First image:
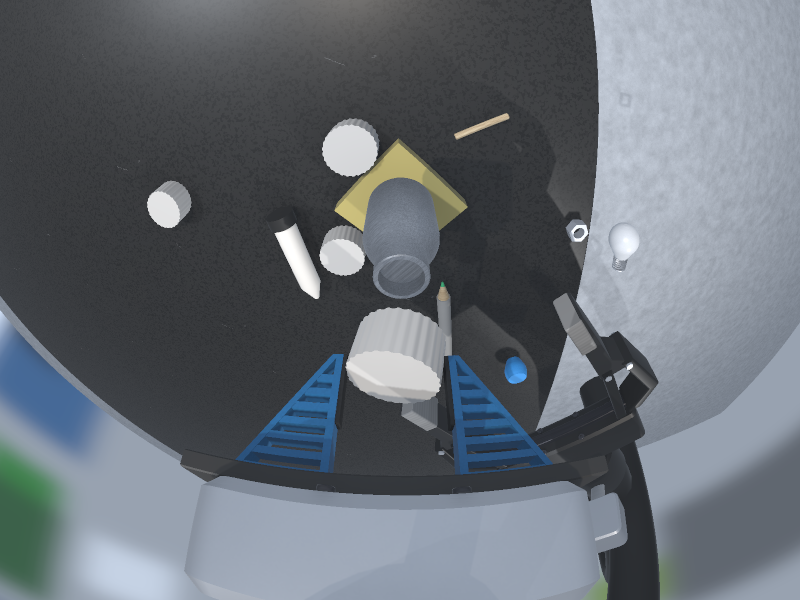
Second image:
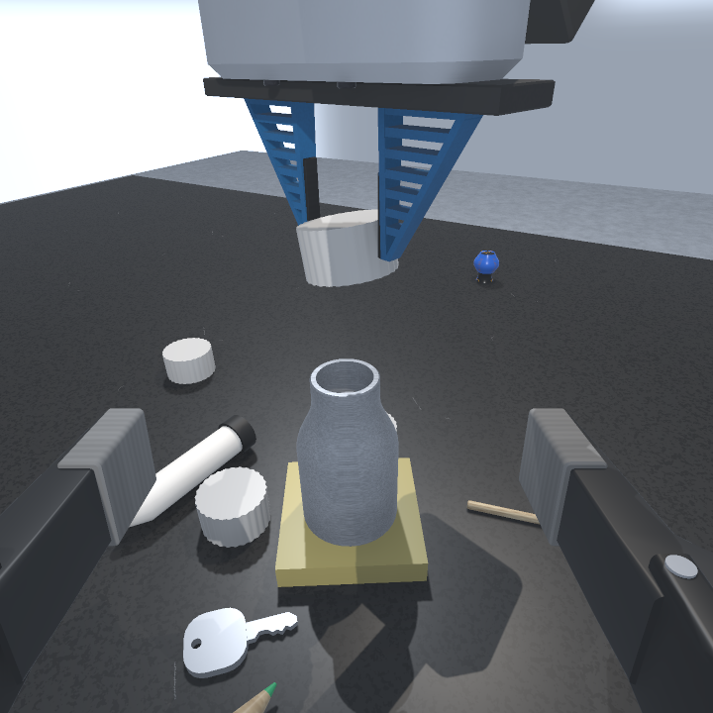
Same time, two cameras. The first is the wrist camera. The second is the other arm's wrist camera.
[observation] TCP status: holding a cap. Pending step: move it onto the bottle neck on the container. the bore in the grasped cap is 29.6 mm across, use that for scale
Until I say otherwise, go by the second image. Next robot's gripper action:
Swing the cap's rear end 7° right and 7° to the near side, pivoting on its leading end. Shift the cap 4.3 mm left and 4.2 mm to the near side. Then push it straight on.
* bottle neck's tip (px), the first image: [401, 278]
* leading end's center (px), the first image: [401, 338]
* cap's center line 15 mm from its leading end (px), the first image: [394, 370]
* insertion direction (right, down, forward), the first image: [0.02, -0.69, 0.72]
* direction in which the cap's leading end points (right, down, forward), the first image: [0.20, -0.69, 0.70]
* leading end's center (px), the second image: [352, 272]
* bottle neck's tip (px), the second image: [344, 376]
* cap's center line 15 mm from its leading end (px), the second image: [345, 231]
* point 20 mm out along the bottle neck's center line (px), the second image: [343, 333]
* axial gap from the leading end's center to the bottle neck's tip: 43.2 mm
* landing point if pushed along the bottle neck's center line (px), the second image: [355, 370]
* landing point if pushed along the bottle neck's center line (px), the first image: [401, 269]
